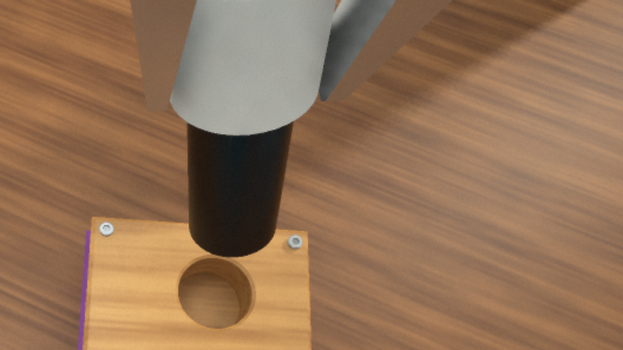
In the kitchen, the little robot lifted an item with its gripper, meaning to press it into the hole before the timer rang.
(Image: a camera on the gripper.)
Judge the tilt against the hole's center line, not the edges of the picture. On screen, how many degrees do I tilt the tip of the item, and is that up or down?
19°, up
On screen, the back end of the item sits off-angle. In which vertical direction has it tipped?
Up
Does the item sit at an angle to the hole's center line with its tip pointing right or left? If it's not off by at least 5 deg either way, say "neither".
right
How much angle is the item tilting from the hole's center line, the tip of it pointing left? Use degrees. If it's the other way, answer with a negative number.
-10
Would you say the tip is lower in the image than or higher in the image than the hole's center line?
higher
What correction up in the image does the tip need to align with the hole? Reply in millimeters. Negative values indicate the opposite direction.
-5.0
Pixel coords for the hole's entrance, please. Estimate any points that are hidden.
(215, 291)
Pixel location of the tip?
(231, 229)
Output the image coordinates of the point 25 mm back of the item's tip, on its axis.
(236, 161)
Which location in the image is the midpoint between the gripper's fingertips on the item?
(239, 84)
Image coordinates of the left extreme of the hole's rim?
(178, 291)
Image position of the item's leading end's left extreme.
(196, 233)
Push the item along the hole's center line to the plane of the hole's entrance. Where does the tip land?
(199, 278)
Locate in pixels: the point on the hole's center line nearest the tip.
(252, 246)
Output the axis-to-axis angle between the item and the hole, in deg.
21
